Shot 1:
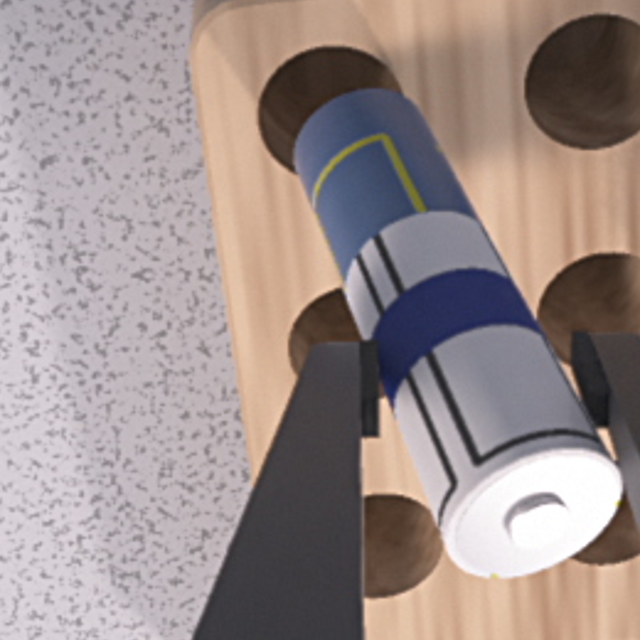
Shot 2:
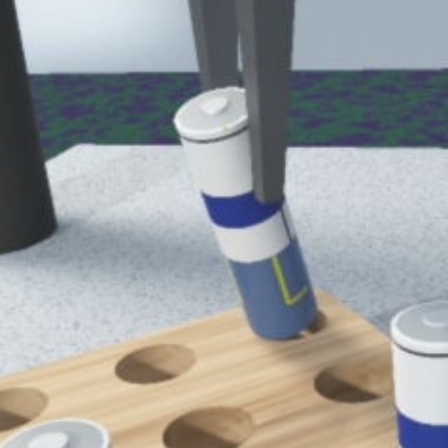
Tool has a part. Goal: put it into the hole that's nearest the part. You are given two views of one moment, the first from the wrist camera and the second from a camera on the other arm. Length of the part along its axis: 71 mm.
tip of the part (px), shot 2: [283, 314]
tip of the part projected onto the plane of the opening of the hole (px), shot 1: [357, 131]
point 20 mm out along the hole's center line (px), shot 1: [341, 170]
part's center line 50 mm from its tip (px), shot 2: [237, 175]

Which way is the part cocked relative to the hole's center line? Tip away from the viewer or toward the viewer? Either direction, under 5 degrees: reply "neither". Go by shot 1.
toward

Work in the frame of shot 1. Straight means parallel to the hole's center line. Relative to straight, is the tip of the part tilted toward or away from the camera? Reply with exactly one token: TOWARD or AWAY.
TOWARD

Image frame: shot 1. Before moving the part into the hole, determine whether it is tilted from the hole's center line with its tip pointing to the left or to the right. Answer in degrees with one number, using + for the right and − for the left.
-9.2

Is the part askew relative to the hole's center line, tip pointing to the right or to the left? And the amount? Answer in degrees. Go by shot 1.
left, 9.2 degrees
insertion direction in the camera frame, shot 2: [0.07, 0.91, 0.40]
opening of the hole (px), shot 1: [331, 115]
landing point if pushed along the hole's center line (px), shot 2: [285, 330]
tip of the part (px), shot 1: [360, 144]

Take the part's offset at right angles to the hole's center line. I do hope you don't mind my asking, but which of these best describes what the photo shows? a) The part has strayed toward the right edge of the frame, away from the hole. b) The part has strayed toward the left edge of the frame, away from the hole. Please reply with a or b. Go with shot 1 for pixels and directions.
a

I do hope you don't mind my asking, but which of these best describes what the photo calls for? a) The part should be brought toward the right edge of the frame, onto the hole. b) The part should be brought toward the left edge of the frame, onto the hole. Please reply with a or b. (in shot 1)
b
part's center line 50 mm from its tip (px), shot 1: [474, 385]

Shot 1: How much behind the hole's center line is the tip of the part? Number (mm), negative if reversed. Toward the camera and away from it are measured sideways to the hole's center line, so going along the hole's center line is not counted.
+3.5

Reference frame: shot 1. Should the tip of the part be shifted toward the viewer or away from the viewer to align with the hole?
toward
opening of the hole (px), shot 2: [289, 322]
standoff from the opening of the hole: 5.1 mm

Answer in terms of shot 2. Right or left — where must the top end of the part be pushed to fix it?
It must be pushed to the right.

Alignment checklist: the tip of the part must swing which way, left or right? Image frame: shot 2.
left

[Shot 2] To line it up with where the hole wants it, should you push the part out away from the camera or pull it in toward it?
Push out

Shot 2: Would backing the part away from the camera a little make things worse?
No
